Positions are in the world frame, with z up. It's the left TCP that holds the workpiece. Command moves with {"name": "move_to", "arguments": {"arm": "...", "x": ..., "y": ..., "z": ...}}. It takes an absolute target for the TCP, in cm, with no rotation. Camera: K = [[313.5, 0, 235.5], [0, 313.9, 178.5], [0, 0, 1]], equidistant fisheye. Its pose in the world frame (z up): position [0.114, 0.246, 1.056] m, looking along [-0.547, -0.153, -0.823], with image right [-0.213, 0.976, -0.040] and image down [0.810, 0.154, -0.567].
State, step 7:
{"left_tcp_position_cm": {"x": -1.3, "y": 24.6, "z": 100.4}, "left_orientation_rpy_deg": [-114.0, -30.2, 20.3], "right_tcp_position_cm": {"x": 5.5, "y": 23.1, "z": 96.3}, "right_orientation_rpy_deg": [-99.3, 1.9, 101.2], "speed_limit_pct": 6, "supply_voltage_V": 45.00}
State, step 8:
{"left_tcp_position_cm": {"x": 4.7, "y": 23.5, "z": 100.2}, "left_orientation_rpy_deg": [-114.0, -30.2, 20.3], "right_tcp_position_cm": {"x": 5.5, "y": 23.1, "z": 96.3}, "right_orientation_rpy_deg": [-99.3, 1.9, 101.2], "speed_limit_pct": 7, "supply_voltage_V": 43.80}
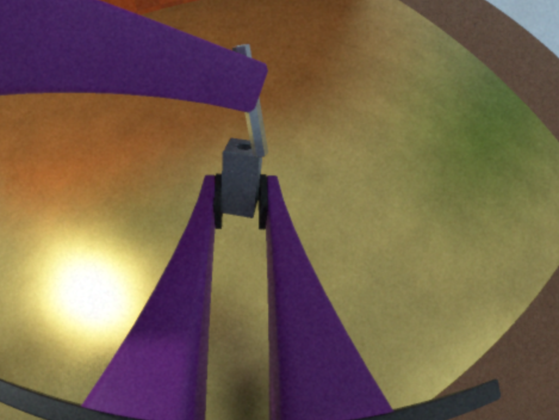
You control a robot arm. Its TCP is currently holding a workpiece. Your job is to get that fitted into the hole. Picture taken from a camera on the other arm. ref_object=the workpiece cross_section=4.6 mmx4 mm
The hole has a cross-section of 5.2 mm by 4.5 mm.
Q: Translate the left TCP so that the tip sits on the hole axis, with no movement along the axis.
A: {"name": "move_to", "arguments": {"arm": "left", "x": 4.1, "y": 22.9, "z": 99.9}}

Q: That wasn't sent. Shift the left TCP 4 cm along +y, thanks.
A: {"name": "move_to", "arguments": {"arm": "left", "x": 4.7, "y": 27.5, "z": 100.2}}
